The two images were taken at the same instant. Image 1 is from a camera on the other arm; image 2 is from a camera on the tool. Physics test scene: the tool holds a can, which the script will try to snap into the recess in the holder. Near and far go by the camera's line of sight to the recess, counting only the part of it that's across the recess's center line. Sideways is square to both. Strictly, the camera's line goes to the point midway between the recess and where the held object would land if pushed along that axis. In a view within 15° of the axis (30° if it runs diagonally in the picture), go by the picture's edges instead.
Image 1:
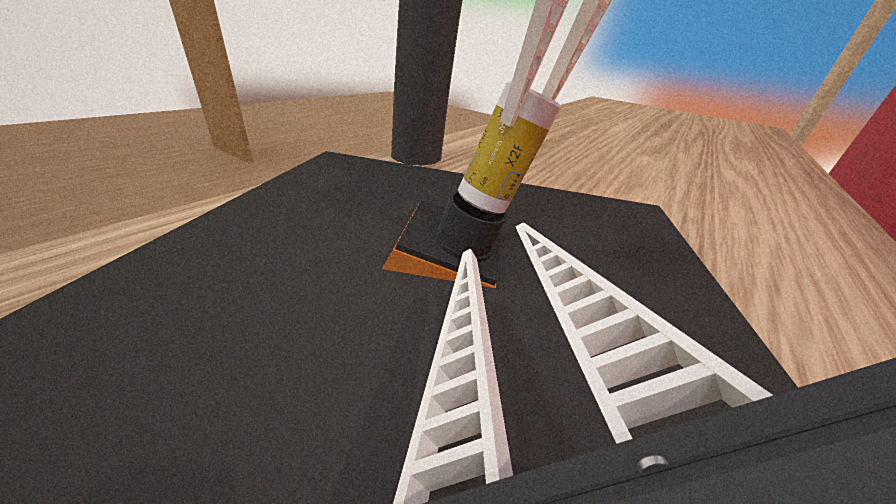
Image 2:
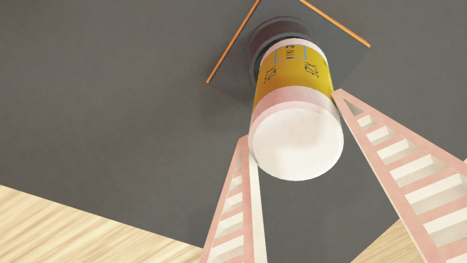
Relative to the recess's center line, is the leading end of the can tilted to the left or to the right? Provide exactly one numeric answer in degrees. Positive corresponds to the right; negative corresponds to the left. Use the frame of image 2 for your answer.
8

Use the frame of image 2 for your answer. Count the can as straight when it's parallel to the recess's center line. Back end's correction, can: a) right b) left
a

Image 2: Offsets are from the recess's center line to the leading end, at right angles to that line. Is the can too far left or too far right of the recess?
right

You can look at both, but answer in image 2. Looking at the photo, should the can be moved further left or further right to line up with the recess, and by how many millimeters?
Further left, 3 mm

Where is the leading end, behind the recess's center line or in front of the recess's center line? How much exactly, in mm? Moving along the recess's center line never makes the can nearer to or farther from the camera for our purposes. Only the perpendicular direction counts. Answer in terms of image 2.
2 mm in front

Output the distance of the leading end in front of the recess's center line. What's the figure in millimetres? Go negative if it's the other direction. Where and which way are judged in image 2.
2

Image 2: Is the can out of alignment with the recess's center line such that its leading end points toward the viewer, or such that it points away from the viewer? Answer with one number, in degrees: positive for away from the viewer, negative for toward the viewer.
-1
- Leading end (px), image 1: [480, 201]
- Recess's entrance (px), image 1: [478, 205]
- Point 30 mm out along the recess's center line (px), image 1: [494, 169]
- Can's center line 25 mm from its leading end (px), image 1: [496, 170]
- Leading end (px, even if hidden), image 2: [293, 69]
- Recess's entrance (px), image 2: [288, 71]
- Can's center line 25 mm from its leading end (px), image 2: [293, 89]
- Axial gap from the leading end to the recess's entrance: 5 mm
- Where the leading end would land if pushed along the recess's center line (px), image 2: [292, 67]
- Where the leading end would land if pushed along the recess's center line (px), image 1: [478, 207]
